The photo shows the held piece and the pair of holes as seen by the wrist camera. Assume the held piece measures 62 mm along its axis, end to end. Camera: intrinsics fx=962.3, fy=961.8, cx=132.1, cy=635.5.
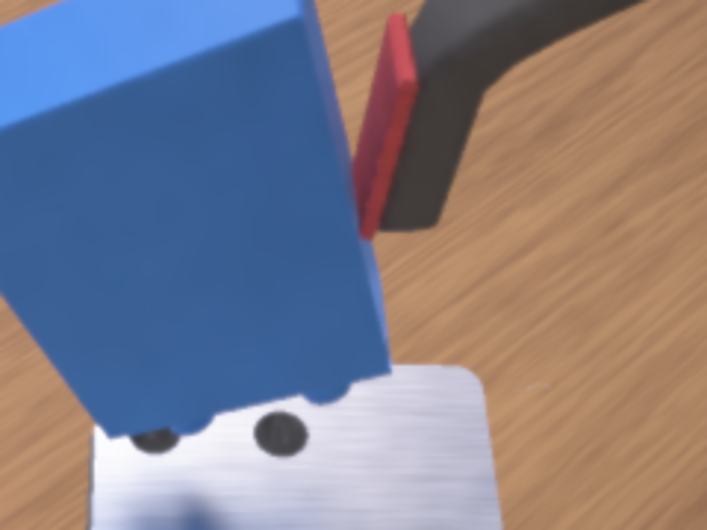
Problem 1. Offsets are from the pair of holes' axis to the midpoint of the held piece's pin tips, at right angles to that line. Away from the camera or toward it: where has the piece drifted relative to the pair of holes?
Toward it
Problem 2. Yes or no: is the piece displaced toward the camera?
Yes
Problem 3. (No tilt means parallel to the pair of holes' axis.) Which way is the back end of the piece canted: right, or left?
It's canted left.
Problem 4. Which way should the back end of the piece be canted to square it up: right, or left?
It should be canted right.
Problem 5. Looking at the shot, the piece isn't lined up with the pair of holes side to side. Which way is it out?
Right
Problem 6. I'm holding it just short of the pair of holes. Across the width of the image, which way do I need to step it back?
To the left.
